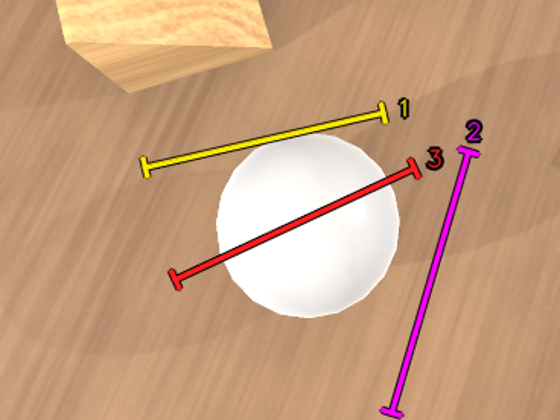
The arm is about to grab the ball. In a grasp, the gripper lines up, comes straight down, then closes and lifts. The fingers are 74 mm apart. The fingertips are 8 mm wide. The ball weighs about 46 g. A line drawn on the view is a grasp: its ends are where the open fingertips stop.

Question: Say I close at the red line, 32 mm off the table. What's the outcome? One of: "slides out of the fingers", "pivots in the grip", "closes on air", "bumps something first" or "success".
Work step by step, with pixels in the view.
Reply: Open fingertips: [175, 279] and [414, 168]
Way in: clear.
The fingers overlap it by 21 mm from their tips.
Width at the pads: 50 mm
Once gripped, the pads press on it about 10° from head-on.
Weight: about 46 g
Center of mass: [308, 222], 1 mm horizontally from the middle of where it's gripped
The pads can hold that.
Answer: success
